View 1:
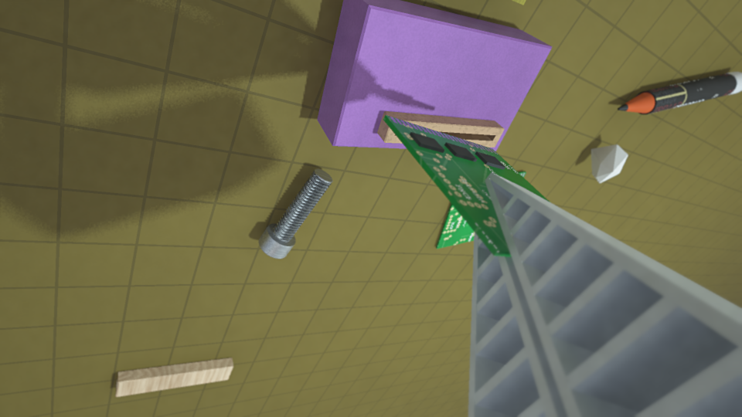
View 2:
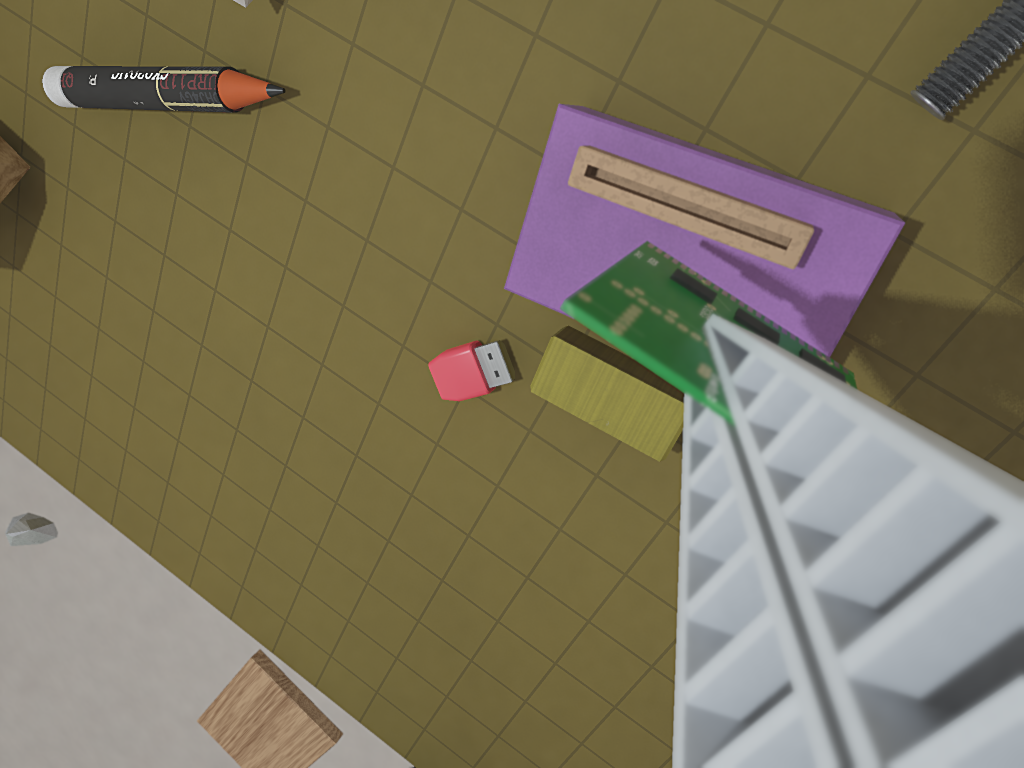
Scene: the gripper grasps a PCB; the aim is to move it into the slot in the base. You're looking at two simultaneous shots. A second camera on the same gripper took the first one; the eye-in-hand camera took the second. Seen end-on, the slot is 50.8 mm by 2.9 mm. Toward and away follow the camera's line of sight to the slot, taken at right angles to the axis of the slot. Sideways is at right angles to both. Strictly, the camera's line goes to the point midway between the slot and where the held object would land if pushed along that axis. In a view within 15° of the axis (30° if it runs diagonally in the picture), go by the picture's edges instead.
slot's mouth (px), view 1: (448, 135)
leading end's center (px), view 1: (443, 135)
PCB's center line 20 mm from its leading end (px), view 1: (477, 170)
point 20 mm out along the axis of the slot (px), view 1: (475, 163)
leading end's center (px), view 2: (745, 307)
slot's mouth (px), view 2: (683, 205)
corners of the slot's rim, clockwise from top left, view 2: (587, 164), (792, 238), (786, 250), (583, 175)
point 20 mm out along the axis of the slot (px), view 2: (668, 215)
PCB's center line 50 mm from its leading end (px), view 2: (718, 390)
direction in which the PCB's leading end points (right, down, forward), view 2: [0.38, -0.32, 0.87]
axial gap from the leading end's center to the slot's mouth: 21.5 mm
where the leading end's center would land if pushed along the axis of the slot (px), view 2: (752, 286)
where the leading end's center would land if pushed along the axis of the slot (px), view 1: (413, 104)
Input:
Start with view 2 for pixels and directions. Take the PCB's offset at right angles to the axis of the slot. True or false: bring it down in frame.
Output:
False
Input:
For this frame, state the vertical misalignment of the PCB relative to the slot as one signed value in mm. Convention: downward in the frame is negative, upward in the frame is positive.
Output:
-17.8 mm
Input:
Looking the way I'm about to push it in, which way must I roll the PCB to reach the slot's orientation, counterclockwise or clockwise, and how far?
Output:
Counterclockwise, 11°.
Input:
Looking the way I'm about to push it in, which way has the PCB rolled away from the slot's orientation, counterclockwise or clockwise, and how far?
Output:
Clockwise, 11°.
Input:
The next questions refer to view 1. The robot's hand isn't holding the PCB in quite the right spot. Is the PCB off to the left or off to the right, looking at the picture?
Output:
It's off to the left.
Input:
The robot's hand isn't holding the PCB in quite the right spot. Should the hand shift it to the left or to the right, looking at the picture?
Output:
It should shift it to the right.
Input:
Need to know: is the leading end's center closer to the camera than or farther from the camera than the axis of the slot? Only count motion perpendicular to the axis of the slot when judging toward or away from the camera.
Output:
closer
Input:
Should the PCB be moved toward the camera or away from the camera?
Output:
away from the camera
